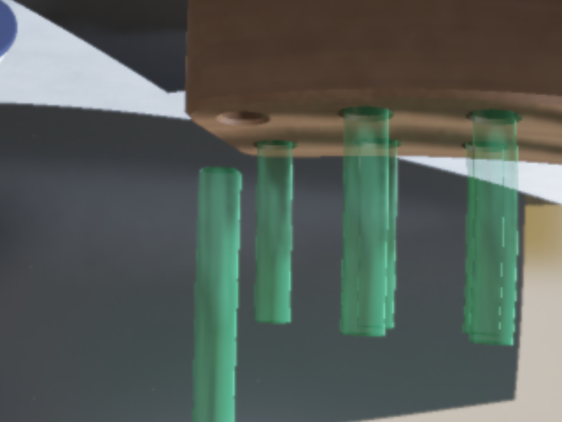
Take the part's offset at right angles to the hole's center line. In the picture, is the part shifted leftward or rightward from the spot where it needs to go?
It's shifted leftward.
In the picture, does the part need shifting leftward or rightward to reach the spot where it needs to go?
It needs shifting rightward.
